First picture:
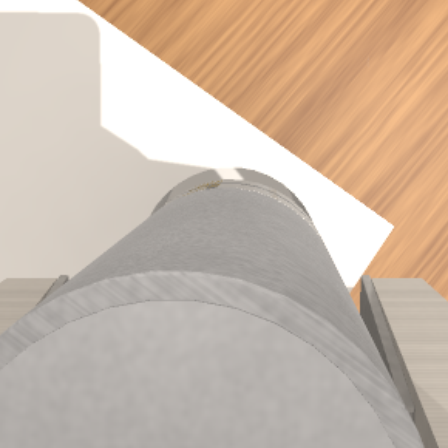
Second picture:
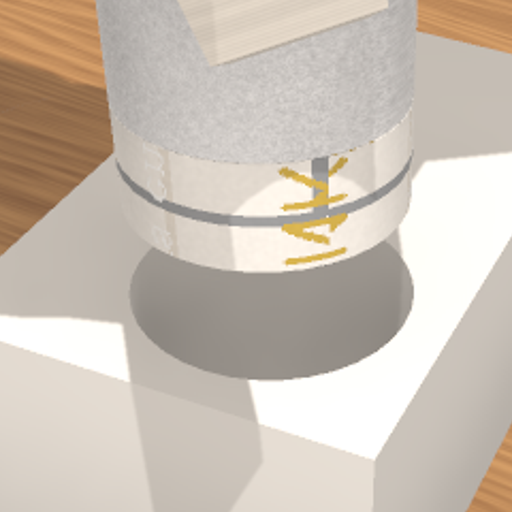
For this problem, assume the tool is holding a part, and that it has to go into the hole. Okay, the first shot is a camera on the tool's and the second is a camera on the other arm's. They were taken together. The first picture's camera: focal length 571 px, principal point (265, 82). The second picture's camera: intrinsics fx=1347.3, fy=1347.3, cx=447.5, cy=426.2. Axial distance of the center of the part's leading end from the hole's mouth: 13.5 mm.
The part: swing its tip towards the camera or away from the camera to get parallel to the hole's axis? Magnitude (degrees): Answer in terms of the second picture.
Away, 3°
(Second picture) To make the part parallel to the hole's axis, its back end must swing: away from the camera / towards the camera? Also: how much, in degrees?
Towards, 3°
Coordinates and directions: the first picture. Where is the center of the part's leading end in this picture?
(231, 279)
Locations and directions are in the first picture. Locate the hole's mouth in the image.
(229, 258)
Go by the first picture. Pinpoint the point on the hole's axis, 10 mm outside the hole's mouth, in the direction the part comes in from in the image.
(229, 272)
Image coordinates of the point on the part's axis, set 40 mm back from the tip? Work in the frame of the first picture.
(205, 392)
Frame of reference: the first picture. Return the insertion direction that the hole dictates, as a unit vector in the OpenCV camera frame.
[-0.06, 0.08, 1.00]
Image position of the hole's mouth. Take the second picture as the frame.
(273, 287)
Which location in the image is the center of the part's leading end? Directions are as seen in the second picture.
(267, 195)
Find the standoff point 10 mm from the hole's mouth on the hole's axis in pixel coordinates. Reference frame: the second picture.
(271, 219)
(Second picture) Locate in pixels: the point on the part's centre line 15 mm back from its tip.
(262, 73)
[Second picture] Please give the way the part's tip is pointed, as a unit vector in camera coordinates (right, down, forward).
[-0.05, 0.76, 0.64]
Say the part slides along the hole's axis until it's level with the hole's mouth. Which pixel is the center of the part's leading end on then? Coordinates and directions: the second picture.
(270, 288)
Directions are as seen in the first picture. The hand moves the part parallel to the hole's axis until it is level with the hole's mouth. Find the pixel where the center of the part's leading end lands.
(231, 260)
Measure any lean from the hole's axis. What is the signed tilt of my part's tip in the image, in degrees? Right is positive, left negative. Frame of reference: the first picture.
3°
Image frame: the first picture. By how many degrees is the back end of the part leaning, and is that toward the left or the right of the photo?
3°, toward the left.
